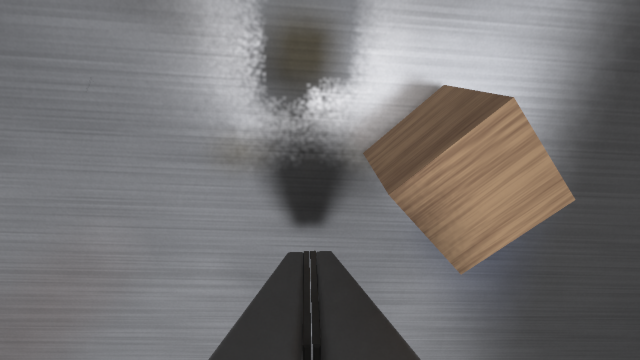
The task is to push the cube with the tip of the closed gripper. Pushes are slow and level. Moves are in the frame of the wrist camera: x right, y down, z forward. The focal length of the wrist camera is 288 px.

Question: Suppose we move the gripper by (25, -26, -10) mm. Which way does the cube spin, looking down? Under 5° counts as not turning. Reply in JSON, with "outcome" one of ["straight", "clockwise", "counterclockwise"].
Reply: {"outcome": "clockwise"}
